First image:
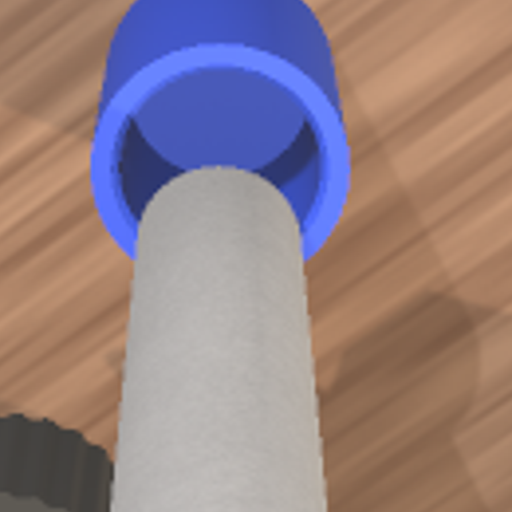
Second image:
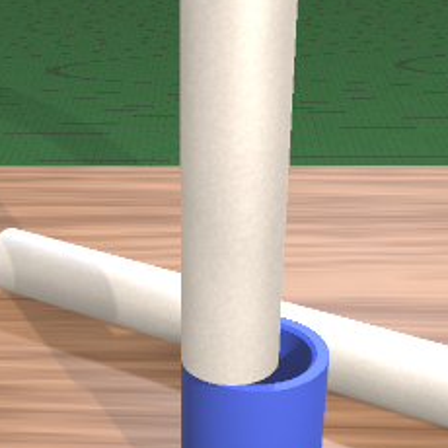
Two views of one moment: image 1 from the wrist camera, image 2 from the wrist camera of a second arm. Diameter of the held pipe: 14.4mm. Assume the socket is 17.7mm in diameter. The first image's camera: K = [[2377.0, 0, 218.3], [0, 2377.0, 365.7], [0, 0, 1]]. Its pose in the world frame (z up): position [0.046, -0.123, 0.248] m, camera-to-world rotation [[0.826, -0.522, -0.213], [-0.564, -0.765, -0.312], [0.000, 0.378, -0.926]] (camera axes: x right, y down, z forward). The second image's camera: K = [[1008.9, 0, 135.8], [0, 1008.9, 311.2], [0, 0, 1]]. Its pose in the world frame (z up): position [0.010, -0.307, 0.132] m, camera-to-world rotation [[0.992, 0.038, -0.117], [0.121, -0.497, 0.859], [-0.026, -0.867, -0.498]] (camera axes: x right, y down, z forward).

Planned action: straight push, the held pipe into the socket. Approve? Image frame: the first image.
No. Shift the held pipe 6.3 mm toward the camera. Then slide it straight in.
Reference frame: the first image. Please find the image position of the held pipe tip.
(218, 244)
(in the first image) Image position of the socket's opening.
(219, 170)
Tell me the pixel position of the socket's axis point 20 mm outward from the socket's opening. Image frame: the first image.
(220, 247)
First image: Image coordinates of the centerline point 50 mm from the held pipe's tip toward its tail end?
(218, 487)
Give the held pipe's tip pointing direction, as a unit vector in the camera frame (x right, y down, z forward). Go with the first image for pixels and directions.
[0.00, -0.38, 0.93]
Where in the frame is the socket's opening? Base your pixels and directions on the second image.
(254, 349)
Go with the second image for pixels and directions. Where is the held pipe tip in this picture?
(229, 358)
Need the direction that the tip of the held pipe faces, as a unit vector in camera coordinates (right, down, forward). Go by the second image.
[0.03, 0.87, 0.50]
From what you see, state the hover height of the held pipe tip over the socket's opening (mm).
1.6 mm
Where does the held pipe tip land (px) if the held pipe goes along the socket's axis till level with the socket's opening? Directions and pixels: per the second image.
(229, 367)
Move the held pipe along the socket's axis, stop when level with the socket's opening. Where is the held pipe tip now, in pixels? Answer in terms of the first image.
(218, 239)
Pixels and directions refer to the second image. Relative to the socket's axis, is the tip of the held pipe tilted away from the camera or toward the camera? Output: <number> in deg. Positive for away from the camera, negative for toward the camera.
0
